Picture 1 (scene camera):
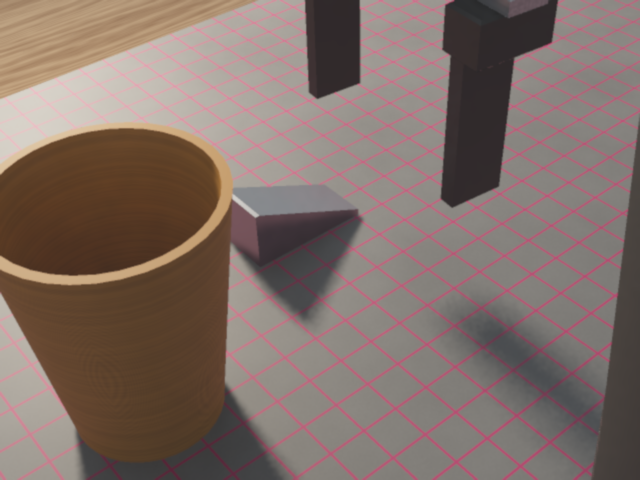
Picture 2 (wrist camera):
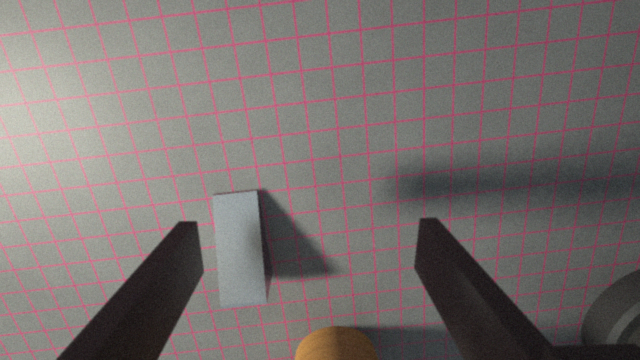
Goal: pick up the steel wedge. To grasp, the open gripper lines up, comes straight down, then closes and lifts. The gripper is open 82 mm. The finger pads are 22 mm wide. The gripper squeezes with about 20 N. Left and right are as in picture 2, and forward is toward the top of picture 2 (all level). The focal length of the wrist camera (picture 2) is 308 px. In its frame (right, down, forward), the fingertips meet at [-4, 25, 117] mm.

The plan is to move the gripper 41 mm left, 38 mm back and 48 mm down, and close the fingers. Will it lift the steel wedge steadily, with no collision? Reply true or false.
true

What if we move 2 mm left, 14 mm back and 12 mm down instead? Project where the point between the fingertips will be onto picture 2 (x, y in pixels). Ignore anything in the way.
[305, 259]

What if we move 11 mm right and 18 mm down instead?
[334, 222]

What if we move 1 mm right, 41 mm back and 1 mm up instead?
[313, 331]

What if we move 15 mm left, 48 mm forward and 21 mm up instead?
[253, 127]

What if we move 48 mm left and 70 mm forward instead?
[150, 44]

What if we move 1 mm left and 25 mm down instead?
[307, 217]
